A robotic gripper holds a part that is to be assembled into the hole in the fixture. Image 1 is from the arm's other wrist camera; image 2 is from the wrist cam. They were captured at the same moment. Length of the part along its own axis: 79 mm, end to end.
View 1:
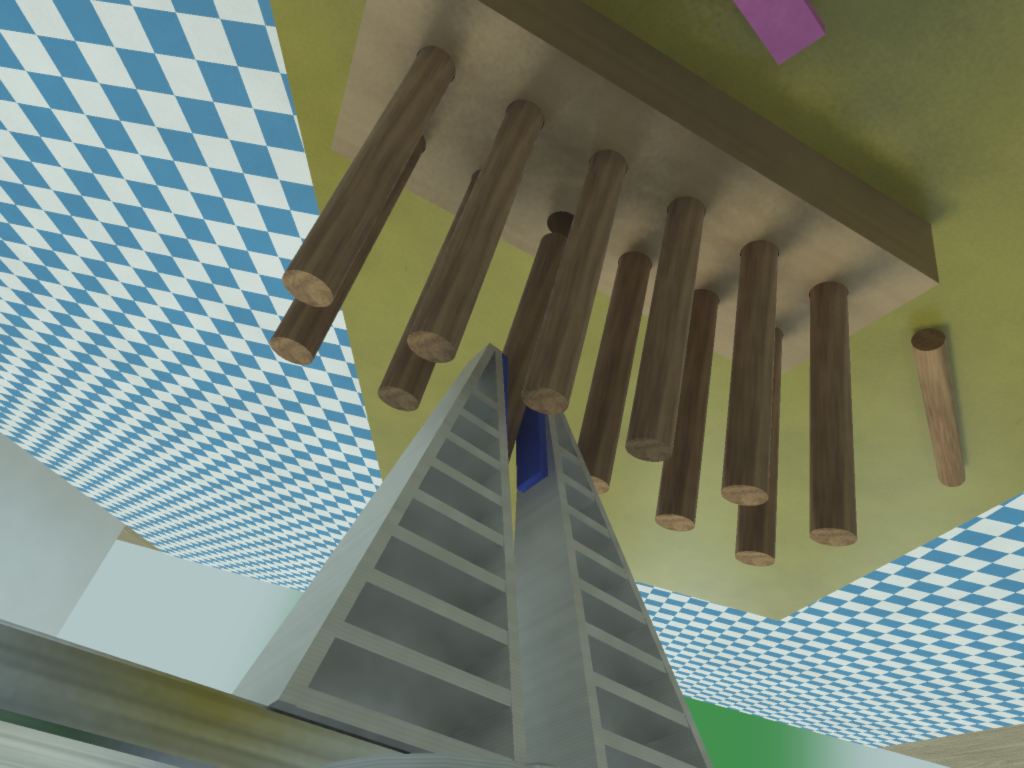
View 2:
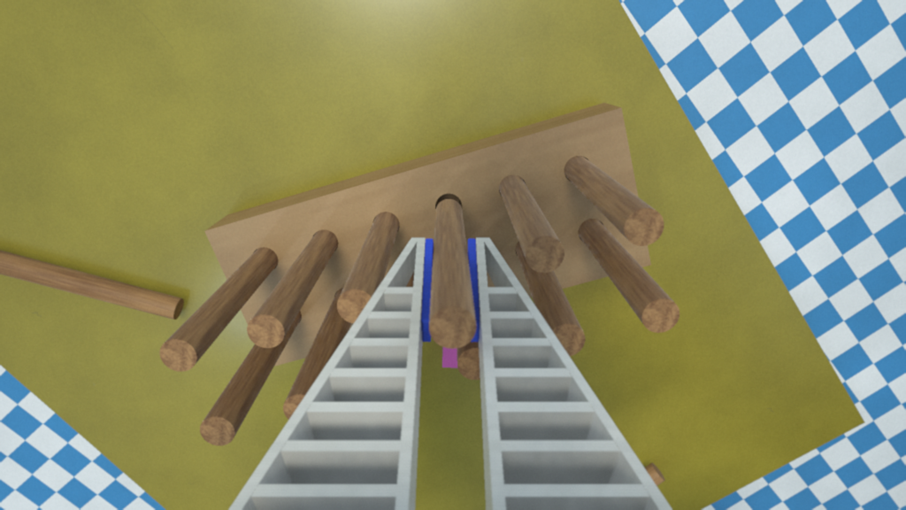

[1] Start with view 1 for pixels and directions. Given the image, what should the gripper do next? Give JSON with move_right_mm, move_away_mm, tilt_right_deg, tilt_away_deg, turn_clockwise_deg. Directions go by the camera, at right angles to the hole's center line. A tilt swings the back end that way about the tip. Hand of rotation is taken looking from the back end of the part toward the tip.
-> {"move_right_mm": 0.2, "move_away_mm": -0.1, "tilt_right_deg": 1, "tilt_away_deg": 0, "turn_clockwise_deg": 0}
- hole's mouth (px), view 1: (563, 225)
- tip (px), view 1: (556, 245)
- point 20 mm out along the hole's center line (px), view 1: (545, 284)
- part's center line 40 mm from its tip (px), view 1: (513, 380)
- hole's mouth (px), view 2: (448, 206)
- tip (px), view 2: (448, 212)
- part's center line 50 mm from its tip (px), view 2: (450, 269)
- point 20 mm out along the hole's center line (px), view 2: (448, 224)
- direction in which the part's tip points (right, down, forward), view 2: [-0.01, -0.32, 0.95]
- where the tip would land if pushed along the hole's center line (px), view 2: (448, 206)
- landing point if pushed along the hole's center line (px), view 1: (563, 225)
